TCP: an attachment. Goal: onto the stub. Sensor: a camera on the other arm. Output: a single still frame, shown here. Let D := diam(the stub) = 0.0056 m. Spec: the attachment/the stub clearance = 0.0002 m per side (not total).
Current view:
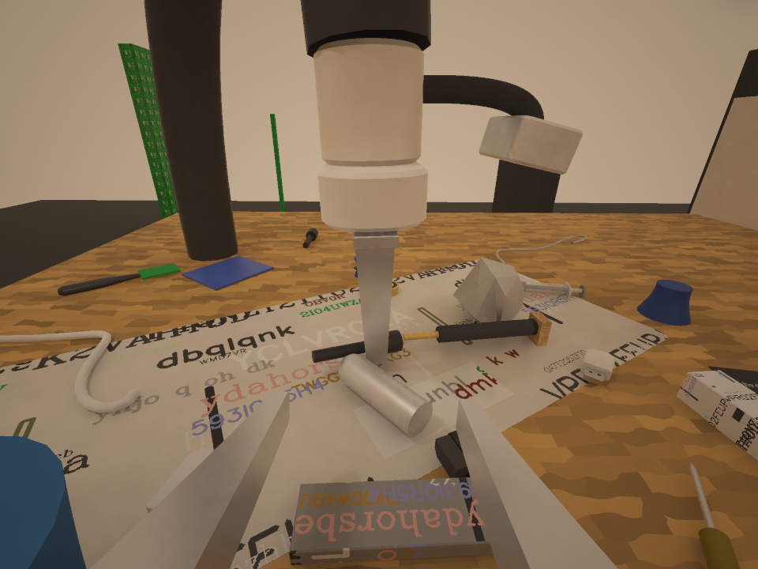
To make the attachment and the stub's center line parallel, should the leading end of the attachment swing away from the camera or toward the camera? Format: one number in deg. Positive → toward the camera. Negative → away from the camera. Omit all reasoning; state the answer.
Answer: +14
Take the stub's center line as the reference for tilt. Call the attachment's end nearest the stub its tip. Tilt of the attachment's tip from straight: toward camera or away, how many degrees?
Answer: Away, 14°
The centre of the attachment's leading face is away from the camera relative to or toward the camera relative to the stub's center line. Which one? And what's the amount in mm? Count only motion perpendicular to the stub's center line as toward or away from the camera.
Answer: Hard to tell from this view: somewhere between 13 mm toward and 3 mm away. A closer look or another angle would help.
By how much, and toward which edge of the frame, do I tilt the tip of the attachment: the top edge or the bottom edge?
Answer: 6° toward the bottom edge
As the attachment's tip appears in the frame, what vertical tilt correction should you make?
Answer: Tip tilted down
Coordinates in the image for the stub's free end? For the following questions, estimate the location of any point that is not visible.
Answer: [403, 337]
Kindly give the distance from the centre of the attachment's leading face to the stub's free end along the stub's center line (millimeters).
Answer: 6
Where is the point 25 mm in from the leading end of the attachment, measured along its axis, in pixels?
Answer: [368, 346]
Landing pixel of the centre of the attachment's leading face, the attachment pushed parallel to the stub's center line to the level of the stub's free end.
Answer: [405, 339]
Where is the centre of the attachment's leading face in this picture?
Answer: [398, 340]
